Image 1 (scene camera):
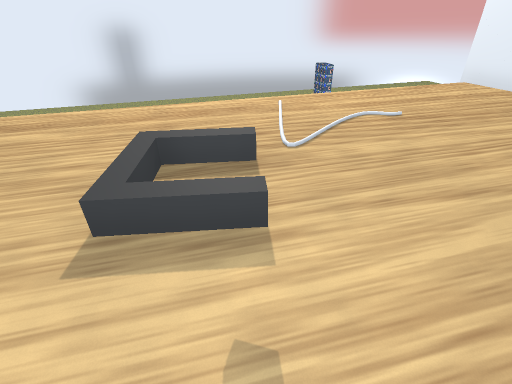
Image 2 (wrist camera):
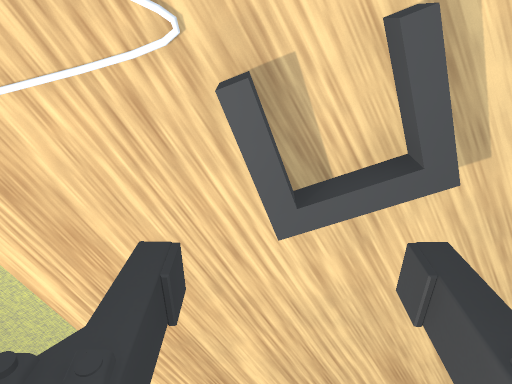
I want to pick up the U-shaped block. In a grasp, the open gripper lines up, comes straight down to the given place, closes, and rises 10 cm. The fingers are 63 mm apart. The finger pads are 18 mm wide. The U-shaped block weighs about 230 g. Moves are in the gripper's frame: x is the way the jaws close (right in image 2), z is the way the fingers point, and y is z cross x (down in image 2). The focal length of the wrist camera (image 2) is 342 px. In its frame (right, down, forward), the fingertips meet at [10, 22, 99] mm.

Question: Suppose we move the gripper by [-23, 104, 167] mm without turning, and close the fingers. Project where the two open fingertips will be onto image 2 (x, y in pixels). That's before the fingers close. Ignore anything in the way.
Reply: [206, 234] and [279, 234]

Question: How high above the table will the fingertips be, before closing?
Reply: 17 mm

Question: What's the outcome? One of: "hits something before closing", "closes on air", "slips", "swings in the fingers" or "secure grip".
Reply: hits something before closing
